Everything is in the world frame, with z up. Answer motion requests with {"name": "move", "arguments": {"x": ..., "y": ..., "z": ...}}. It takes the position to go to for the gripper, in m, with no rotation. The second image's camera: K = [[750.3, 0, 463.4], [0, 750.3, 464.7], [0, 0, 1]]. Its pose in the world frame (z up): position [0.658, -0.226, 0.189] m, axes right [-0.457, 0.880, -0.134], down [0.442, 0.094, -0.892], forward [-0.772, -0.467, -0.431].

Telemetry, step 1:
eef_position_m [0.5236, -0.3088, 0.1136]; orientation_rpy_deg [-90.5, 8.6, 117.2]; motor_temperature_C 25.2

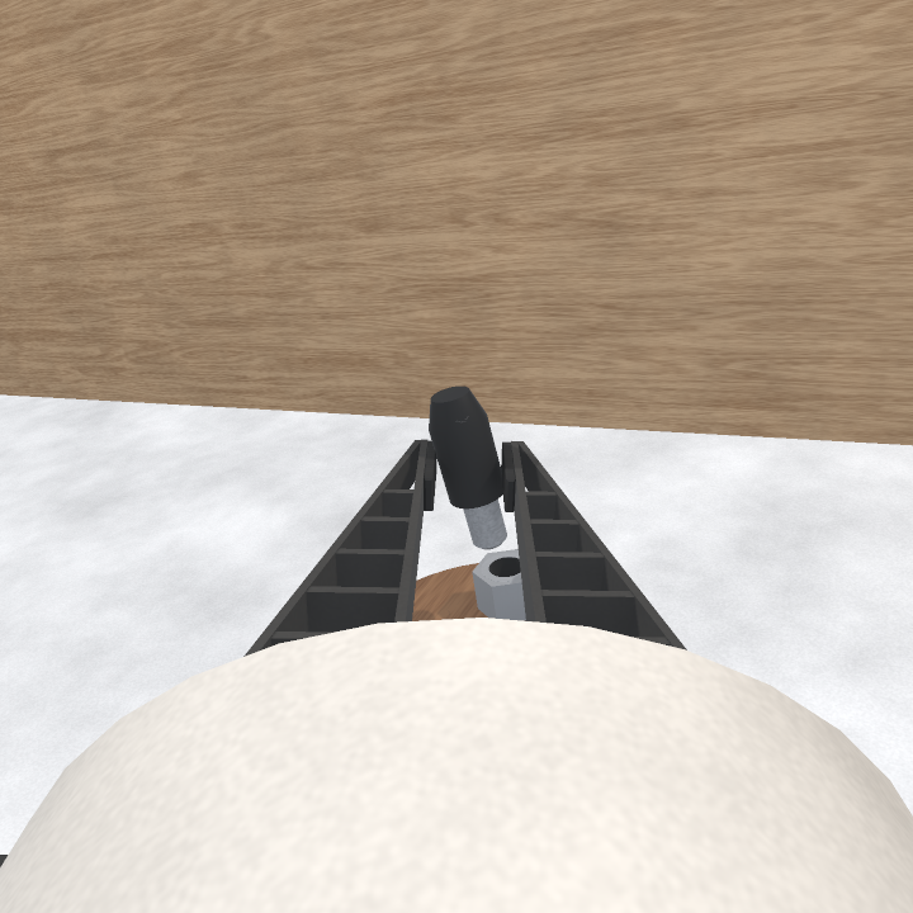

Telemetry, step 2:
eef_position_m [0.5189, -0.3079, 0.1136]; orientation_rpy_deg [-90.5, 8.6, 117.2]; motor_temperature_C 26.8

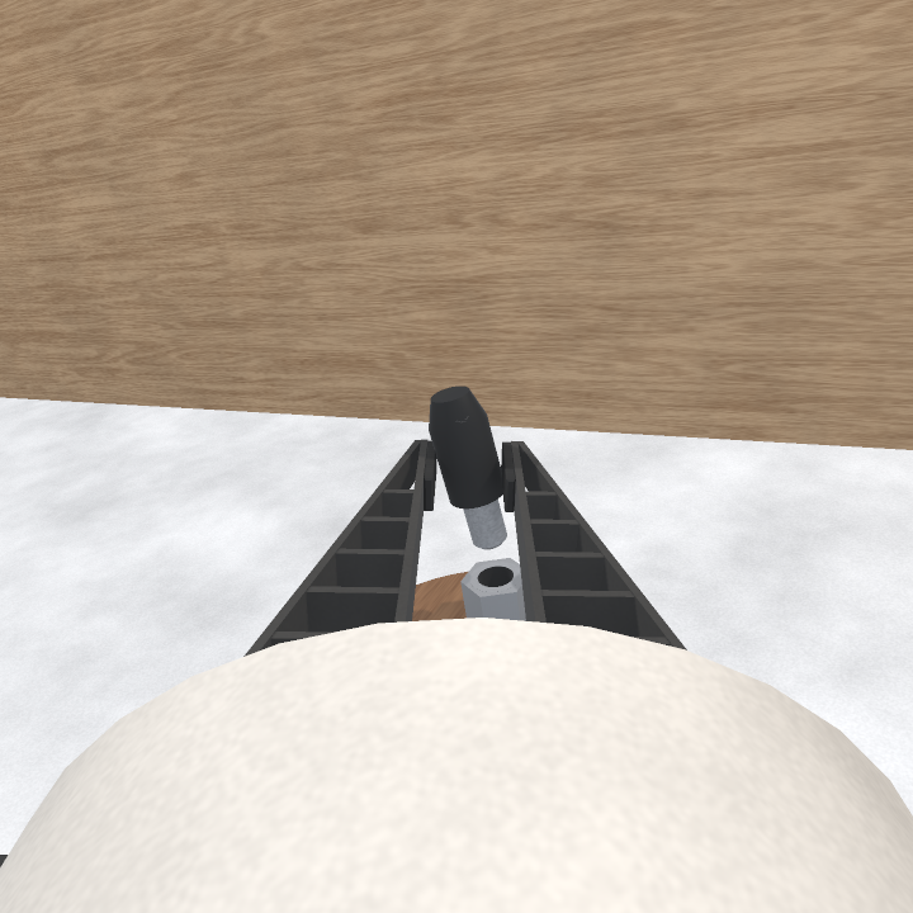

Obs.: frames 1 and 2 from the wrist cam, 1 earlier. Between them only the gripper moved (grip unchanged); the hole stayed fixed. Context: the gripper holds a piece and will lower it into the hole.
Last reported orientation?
[-90.5, 8.6, 117.2]
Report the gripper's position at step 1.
[0.5236, -0.3088, 0.1136]
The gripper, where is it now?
[0.5189, -0.3079, 0.1136]
